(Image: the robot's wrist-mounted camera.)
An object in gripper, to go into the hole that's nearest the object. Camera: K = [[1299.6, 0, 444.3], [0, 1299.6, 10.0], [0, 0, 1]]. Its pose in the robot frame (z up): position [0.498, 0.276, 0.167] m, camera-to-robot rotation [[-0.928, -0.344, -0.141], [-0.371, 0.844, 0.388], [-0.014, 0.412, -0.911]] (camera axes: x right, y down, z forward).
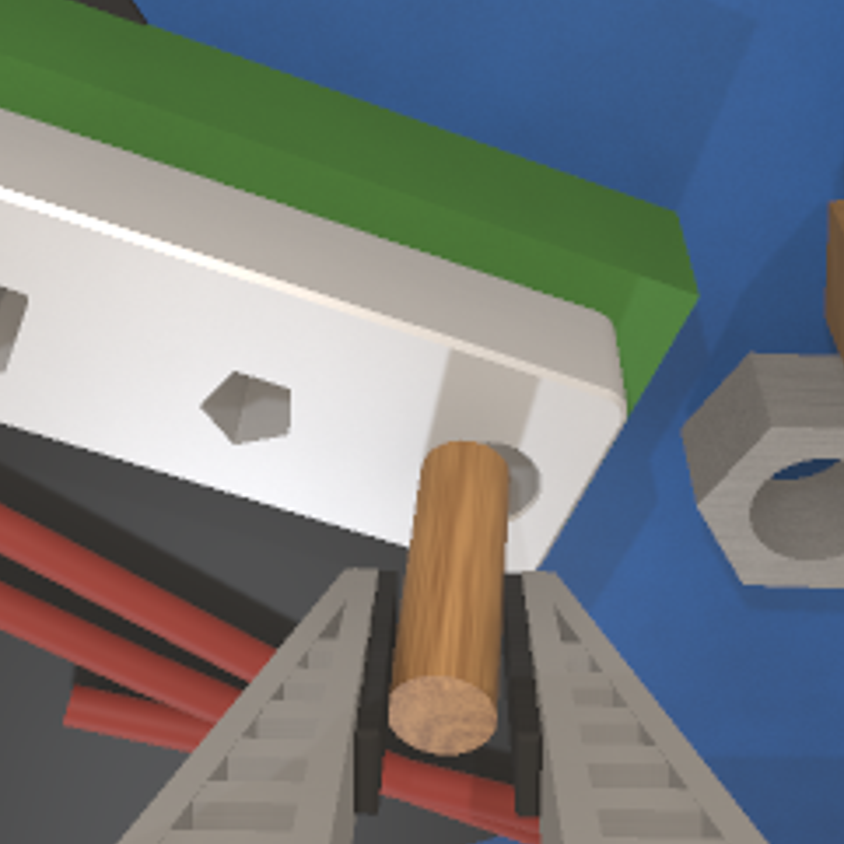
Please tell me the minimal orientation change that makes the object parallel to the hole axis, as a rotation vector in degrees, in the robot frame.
[0, -4, 0]
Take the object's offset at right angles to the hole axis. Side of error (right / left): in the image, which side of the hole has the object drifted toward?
Left
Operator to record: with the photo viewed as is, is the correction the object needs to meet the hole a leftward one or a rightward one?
Rightward
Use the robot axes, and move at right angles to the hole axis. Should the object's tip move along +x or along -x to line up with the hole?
-x
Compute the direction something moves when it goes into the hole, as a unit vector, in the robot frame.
[0.00, 0.00, -1.00]
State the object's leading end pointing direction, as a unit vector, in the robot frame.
[-0.08, -0.01, -1.00]
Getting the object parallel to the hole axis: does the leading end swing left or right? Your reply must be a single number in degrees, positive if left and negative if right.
4
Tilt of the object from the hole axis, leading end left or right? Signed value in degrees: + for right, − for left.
4
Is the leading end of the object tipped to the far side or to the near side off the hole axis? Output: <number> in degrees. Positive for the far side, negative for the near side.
1
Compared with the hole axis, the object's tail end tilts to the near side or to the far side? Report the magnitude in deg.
Near side, 1°
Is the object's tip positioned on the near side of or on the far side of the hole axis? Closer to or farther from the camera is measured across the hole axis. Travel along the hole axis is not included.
Near side
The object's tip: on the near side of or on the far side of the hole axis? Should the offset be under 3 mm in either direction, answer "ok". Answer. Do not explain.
ok
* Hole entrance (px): (487, 484)
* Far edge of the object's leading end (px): (465, 510)
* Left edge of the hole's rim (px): (435, 484)
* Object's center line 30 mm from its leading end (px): (445, 673)
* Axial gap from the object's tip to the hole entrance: 0.6 mm
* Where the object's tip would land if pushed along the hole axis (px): (465, 472)
